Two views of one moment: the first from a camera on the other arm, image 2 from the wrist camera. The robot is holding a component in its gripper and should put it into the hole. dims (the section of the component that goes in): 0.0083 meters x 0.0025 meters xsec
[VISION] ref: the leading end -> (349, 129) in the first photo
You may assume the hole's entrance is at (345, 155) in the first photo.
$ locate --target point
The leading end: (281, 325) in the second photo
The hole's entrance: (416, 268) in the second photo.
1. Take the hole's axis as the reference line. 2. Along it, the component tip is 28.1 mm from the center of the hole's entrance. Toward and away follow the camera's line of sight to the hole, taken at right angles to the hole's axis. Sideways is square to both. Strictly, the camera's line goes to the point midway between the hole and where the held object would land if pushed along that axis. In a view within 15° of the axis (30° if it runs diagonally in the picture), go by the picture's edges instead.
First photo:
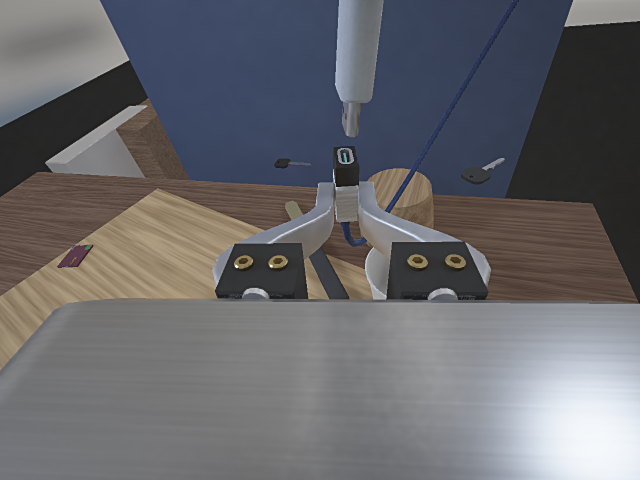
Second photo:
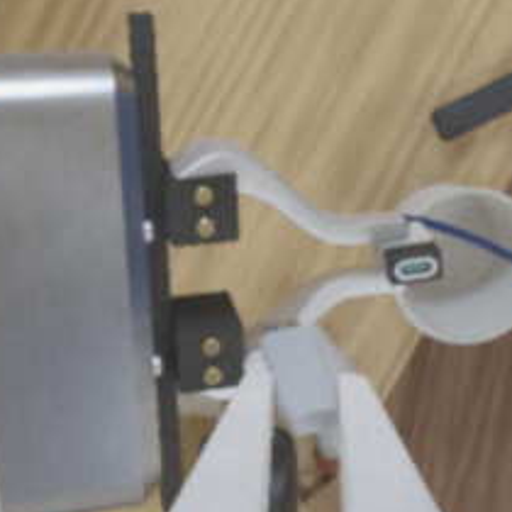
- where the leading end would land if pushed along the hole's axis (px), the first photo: (348, 228)
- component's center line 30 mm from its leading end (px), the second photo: (307, 398)
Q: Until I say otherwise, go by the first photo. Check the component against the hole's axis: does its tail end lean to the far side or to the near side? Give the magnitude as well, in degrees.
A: far side, 4 deg
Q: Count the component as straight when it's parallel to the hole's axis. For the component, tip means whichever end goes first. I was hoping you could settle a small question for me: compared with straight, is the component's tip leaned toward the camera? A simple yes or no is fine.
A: Yes
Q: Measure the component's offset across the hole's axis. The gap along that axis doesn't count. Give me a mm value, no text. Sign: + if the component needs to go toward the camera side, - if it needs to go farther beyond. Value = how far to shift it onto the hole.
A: -37
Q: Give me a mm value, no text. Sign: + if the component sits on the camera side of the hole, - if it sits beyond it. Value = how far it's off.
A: 37
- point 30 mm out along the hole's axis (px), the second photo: (447, 315)
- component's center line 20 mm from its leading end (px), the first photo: (359, 10)
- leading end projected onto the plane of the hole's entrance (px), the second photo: (272, 279)
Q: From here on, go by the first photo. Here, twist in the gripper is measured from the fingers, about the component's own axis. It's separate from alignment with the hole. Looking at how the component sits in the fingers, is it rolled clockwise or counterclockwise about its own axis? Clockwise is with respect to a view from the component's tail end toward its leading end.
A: counterclockwise
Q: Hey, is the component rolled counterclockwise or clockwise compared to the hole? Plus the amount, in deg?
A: counterclockwise, 2 deg
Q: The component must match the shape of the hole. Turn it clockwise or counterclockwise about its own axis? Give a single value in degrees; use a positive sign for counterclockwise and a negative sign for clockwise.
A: -2
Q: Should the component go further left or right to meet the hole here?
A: left
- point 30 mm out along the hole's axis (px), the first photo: (345, 61)
